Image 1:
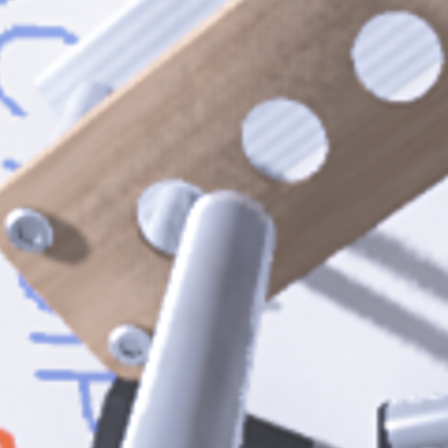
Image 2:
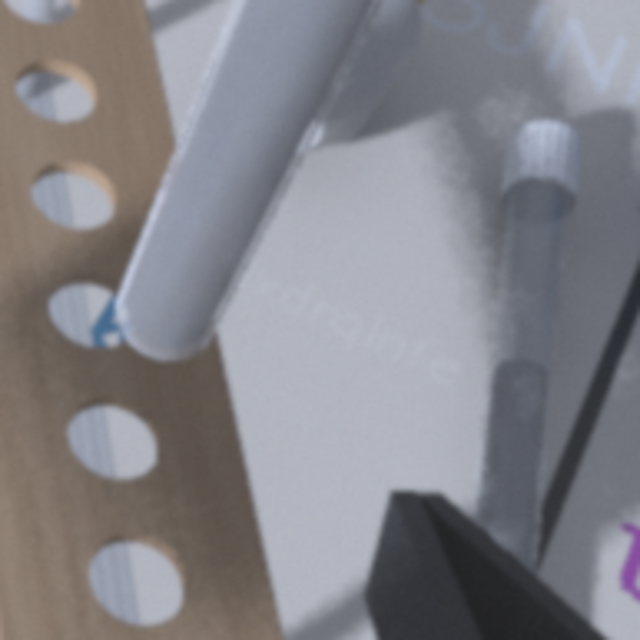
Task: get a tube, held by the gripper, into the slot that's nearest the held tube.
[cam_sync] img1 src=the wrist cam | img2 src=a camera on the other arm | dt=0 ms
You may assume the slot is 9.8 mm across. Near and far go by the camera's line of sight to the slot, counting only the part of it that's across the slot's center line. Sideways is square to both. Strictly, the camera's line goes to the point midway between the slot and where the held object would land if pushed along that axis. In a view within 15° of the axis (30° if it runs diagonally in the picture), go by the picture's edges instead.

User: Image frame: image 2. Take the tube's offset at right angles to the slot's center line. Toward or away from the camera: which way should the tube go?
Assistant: Away from the camera
